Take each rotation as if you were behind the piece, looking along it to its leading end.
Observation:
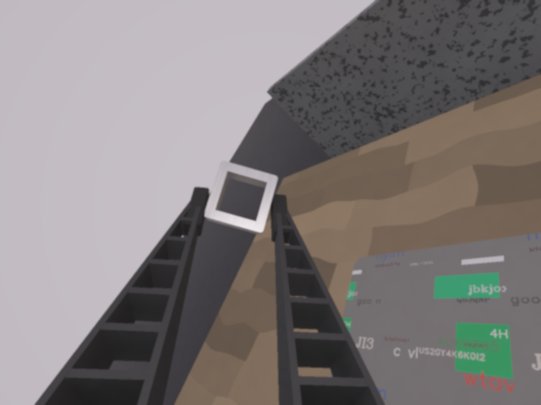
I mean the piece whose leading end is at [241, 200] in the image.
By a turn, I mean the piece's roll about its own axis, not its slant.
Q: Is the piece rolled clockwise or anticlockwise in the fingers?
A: clockwise
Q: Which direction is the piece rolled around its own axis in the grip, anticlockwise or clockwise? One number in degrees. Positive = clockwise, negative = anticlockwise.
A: +11
